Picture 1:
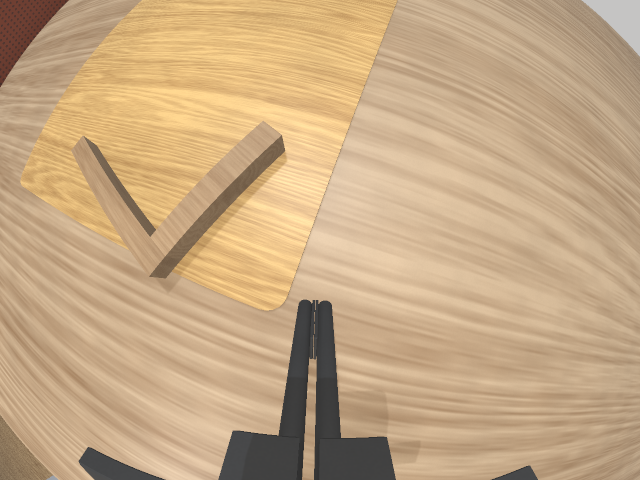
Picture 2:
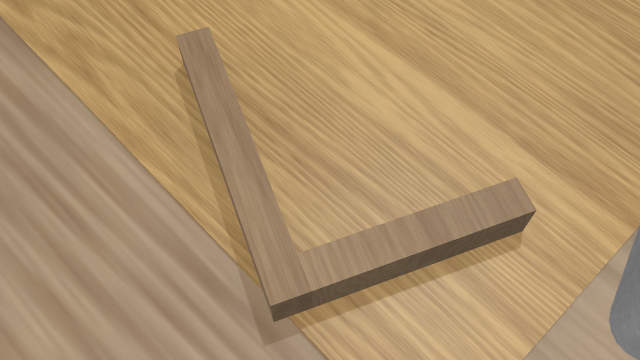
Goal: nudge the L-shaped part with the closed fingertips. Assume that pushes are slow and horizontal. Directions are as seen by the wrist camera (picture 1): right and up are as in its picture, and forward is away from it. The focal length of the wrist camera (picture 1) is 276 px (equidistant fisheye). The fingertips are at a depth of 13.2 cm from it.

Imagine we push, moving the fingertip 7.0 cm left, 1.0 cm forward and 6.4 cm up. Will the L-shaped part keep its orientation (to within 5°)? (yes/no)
no

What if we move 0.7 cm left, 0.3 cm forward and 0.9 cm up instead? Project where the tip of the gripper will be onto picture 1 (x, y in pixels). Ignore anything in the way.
[300, 290]

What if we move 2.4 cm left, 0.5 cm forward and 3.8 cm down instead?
[271, 372]

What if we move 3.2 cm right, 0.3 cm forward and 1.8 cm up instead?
[380, 272]
